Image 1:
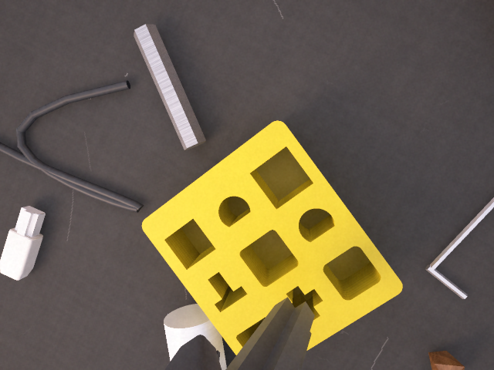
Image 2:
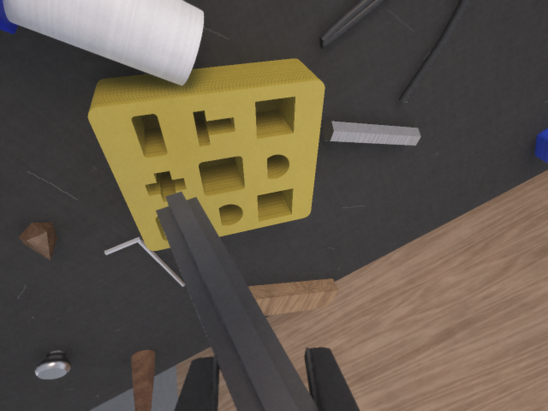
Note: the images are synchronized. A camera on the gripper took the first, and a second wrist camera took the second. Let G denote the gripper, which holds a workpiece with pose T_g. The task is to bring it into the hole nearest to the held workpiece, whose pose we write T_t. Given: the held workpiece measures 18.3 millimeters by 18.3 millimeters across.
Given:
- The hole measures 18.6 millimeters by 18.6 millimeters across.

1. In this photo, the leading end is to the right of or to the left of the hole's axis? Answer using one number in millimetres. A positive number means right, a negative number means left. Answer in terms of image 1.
-4.8

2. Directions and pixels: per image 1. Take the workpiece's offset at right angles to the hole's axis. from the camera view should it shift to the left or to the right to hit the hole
to the right

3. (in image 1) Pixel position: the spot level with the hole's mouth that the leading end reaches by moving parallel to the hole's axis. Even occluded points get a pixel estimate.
[293, 299]

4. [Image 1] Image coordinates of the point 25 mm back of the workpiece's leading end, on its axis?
[283, 338]

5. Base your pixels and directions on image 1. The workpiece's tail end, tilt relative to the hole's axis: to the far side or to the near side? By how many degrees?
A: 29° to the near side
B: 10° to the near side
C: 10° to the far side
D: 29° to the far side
B

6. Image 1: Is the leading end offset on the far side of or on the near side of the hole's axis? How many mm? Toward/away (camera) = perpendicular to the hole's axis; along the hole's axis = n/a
Near side, 2.5 mm

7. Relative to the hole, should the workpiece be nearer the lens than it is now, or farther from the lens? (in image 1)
Farther

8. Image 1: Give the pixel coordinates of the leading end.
[293, 319]

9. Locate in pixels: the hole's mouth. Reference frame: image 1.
[303, 304]

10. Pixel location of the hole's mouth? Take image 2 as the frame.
[166, 187]

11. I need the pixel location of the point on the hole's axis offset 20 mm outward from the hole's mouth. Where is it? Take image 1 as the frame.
[303, 324]

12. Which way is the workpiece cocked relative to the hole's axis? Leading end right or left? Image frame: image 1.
Right

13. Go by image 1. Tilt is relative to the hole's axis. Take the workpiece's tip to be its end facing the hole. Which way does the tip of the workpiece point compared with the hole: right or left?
Right

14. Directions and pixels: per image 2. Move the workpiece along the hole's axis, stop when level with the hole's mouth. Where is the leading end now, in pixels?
[175, 181]

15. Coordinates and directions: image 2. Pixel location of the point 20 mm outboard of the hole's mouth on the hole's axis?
[168, 214]

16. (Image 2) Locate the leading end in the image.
[178, 209]

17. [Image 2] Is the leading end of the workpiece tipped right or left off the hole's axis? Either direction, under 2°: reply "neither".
Left

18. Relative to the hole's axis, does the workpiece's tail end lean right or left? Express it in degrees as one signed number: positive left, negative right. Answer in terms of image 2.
-13
